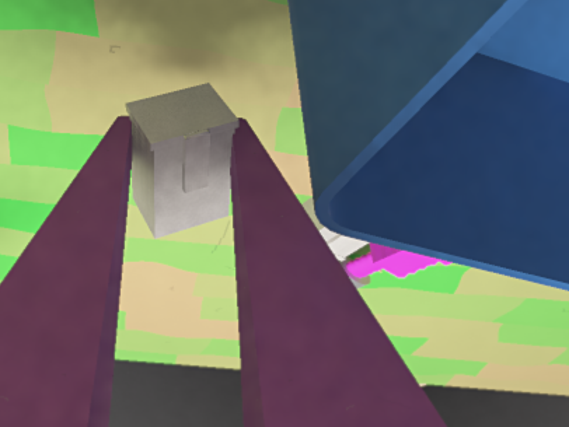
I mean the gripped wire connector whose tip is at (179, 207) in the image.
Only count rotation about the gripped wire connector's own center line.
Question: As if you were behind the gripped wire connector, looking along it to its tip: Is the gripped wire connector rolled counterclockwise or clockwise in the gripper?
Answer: Counterclockwise

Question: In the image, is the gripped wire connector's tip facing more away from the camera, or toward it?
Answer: Away

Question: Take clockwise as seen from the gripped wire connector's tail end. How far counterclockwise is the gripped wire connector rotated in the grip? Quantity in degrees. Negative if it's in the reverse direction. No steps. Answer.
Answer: 24
